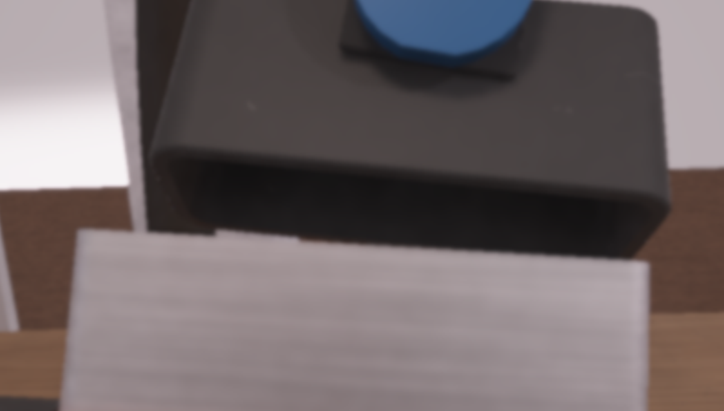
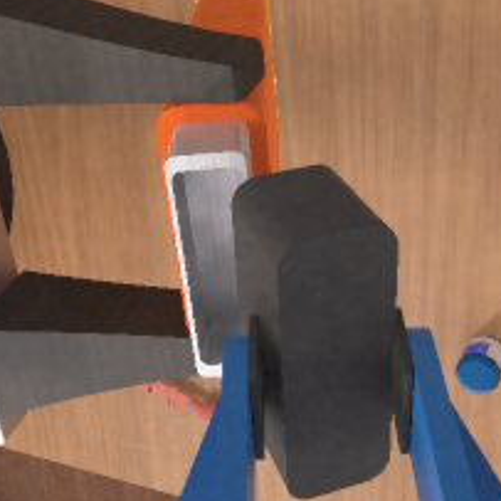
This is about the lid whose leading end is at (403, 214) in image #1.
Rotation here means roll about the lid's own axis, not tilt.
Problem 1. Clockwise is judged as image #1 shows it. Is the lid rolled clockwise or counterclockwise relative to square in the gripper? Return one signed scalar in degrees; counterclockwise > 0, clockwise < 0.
1
